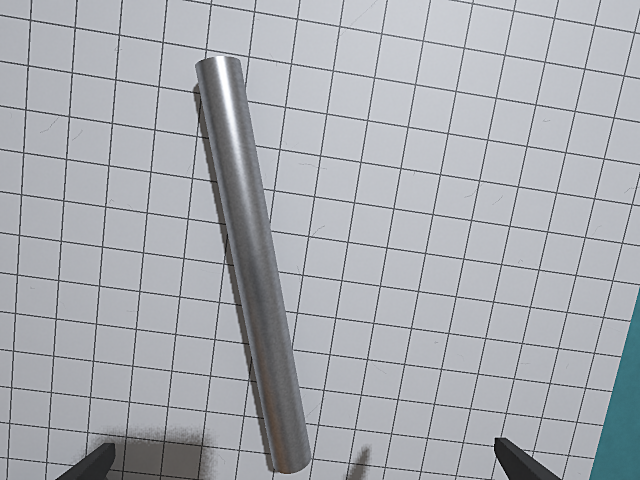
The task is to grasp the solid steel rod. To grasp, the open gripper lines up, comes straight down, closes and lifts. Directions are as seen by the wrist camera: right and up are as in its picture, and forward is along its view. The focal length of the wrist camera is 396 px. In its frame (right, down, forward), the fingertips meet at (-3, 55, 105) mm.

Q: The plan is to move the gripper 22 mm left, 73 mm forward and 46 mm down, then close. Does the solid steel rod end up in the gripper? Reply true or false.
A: false

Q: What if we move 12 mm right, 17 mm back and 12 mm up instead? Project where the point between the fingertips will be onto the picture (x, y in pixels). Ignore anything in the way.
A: (359, 432)
